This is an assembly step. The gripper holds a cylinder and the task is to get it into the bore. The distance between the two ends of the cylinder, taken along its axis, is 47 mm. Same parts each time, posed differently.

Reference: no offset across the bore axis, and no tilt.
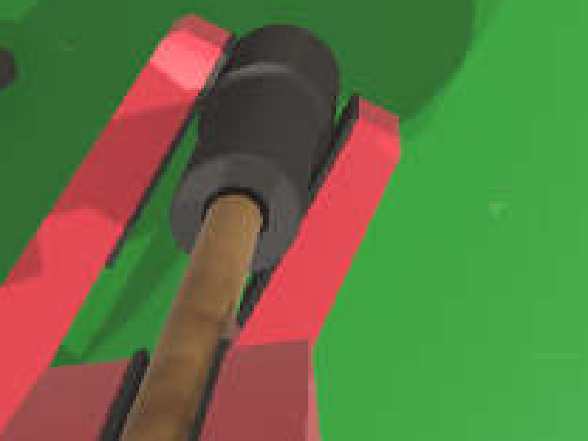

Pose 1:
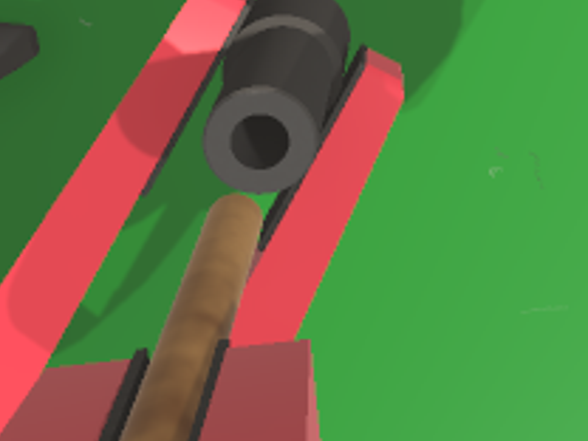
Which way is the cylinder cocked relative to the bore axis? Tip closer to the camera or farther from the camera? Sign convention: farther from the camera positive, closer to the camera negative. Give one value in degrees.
0
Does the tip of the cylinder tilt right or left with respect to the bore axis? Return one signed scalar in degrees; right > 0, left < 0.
0
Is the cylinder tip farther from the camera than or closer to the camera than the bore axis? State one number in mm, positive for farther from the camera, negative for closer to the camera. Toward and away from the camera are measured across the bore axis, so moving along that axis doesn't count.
0.6
